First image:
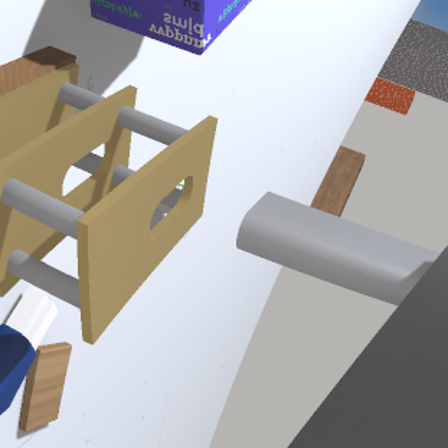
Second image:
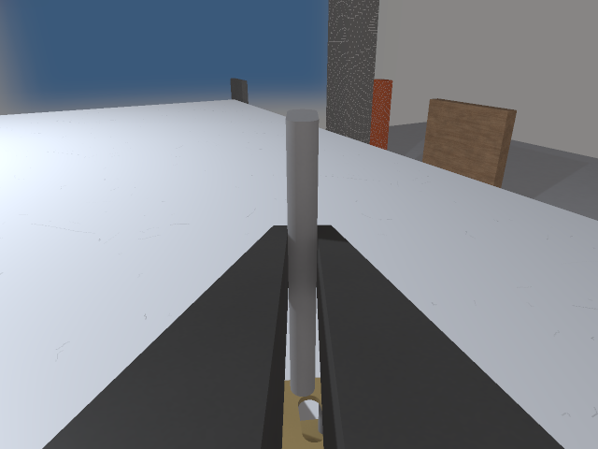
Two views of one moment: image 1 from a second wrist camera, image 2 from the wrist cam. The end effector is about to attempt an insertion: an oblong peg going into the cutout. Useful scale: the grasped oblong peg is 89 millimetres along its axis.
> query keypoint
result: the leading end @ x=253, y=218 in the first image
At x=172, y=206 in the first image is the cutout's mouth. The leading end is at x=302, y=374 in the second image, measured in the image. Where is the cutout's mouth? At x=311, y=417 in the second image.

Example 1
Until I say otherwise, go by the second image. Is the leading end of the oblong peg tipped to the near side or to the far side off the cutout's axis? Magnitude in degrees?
0 degrees
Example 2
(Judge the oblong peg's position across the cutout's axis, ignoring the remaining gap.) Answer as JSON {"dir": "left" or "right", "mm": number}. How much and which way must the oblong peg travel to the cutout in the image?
{"dir": "right", "mm": 3.4}
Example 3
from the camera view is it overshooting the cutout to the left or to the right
to the left
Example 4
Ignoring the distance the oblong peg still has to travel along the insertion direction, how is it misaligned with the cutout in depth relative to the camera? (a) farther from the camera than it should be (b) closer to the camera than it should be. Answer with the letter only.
a
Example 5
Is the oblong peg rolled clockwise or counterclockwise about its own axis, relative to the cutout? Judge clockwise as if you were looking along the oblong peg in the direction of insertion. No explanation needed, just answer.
clockwise
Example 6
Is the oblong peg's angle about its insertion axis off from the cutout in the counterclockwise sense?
No.
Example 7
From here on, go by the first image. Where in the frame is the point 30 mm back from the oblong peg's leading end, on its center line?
x=383, y=265
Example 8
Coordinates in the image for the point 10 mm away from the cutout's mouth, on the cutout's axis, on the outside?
x=211, y=221
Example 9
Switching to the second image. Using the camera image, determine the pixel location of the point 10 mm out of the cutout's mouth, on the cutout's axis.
x=312, y=397
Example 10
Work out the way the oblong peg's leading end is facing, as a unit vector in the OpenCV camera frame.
[0.01, 0.91, 0.41]
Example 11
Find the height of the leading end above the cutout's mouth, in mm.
18.9 mm
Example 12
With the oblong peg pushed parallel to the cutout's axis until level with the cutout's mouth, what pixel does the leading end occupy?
x=302, y=413
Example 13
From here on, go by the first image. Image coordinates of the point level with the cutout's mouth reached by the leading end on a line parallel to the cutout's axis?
x=178, y=189
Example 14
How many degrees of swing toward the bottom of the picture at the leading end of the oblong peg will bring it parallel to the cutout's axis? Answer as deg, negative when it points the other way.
0
